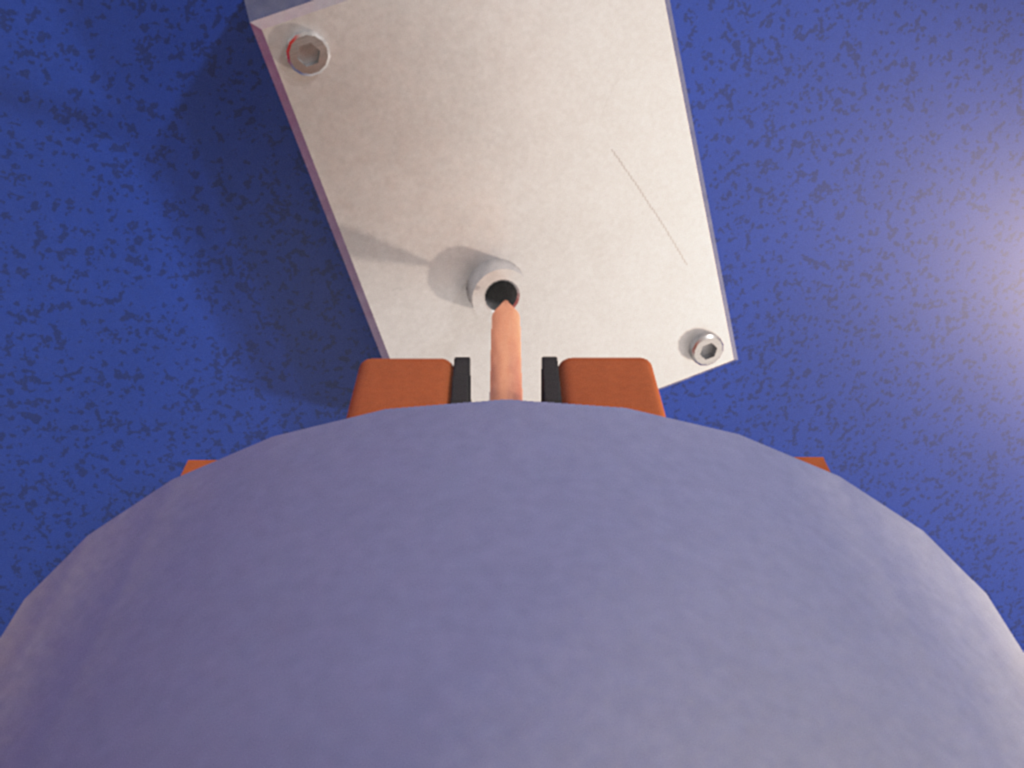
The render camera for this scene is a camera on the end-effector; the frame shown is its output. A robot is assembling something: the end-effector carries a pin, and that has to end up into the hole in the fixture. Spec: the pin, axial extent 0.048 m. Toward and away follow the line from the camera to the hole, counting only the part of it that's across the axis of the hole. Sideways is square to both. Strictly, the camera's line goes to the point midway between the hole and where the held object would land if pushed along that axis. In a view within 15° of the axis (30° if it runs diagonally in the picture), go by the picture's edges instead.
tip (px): [505, 301]
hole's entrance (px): [501, 296]
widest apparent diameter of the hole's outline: 34 px
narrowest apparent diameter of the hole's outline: 30 px
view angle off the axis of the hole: 28 degrees
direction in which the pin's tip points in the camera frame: [-0.01, -0.46, 0.89]
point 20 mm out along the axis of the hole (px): [538, 358]
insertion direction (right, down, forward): [-0.25, -0.46, 0.85]
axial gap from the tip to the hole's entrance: 2.4 mm
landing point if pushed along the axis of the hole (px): [501, 295]
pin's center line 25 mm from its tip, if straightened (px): [554, 382]
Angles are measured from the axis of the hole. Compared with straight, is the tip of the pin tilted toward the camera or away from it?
The tip is tilted 8° away from the camera.
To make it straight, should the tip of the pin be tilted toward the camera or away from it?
The tip should be tilted 8° toward the camera.
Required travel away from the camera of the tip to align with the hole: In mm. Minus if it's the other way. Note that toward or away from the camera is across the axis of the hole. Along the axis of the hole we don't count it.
0.2
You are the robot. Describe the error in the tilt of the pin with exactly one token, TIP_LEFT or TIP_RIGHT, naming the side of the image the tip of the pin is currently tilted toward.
TIP_RIGHT
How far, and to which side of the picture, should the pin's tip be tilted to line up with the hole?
12° to the left
